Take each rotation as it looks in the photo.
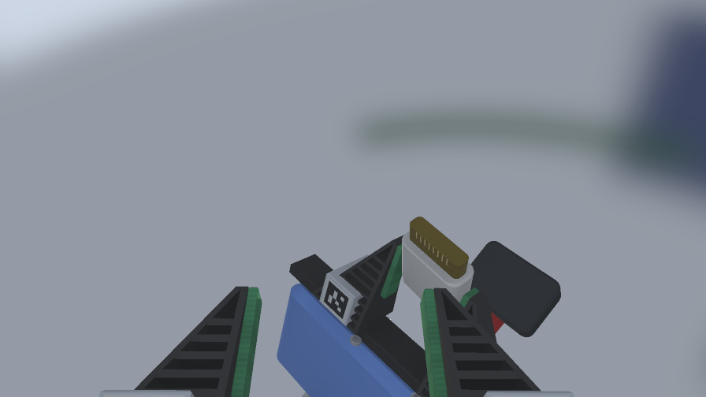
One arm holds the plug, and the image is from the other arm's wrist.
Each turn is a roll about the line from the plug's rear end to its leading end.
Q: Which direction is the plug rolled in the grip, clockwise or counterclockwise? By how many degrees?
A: clockwise, 6°
